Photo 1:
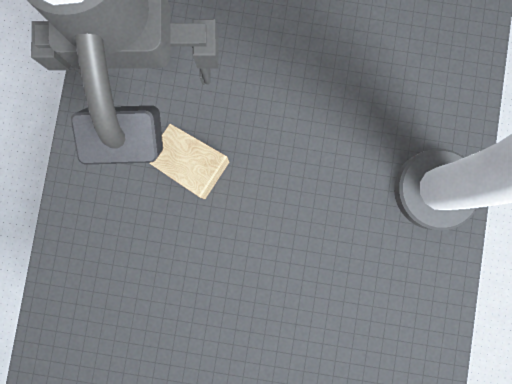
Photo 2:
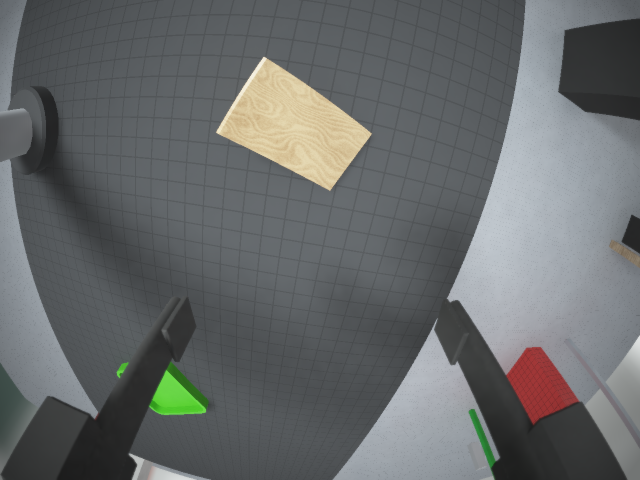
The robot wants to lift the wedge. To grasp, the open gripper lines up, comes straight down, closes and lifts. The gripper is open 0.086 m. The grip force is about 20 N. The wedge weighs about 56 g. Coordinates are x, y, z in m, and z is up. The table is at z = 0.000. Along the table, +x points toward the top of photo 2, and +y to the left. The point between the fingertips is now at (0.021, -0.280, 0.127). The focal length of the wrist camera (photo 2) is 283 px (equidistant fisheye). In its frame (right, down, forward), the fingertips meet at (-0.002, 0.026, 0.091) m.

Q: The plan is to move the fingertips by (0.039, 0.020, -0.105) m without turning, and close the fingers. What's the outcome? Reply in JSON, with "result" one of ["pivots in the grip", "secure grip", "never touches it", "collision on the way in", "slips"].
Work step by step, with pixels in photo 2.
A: Open fingertips: (218, 158) and (352, 157)
Their height above the table: 0.022 m
Way in: clear.
The fingers overlap it by 0.011 m from their tips.
They meet a corner or a slope.
That's too steep for friction to hold.
Answer: {"result": "slips"}
